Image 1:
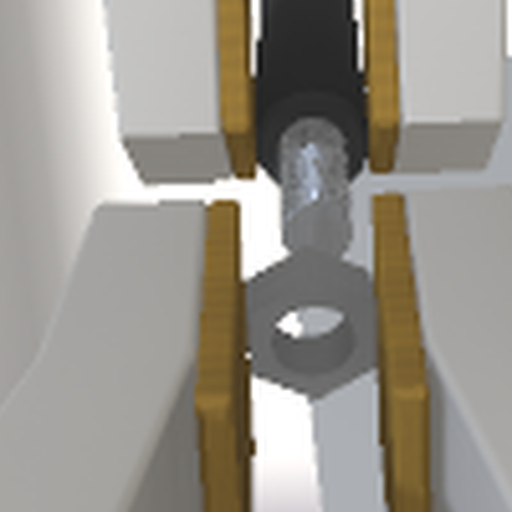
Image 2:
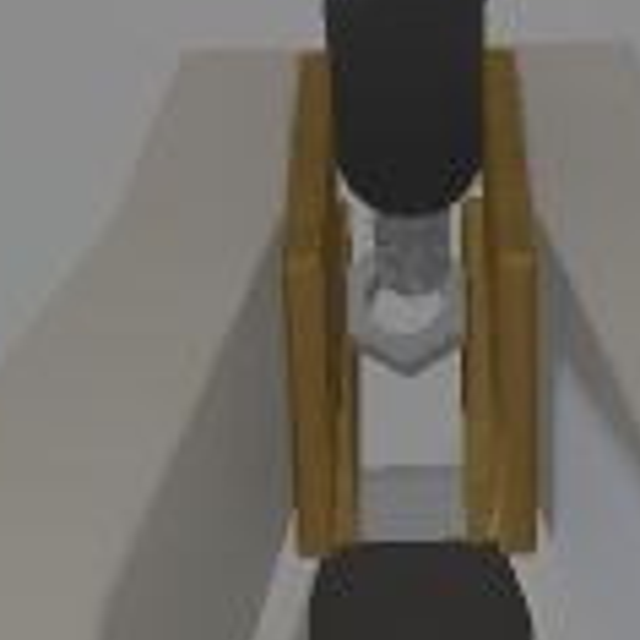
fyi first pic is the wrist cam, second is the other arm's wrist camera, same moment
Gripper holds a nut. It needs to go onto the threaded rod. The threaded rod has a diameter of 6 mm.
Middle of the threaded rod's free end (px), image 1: [316, 234]
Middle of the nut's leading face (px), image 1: [308, 303]
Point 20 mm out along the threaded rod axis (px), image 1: [321, 354]
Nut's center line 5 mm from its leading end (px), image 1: [313, 341]
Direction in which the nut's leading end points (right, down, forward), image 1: [-0.08, -0.57, 0.82]
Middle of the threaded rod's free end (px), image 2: [413, 265]
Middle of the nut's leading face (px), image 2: [404, 296]
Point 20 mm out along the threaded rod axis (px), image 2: [416, 364]
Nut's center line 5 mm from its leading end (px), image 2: [408, 313]
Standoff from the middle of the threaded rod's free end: 0.009 m
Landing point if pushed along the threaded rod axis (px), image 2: [402, 247]
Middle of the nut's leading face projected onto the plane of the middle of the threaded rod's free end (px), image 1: [307, 251]
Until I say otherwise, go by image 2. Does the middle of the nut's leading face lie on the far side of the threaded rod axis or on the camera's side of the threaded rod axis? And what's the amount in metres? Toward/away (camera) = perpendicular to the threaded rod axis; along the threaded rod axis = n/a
Far side, 0.001 m
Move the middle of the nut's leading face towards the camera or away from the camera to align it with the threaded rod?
Towards
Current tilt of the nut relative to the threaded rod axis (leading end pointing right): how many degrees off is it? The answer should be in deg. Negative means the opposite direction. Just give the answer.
-3
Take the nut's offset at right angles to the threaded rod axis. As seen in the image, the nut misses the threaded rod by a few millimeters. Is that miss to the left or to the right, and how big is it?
To the left, 1 mm
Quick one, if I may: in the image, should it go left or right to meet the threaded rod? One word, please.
right
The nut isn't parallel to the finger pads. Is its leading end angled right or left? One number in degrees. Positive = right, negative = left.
-3
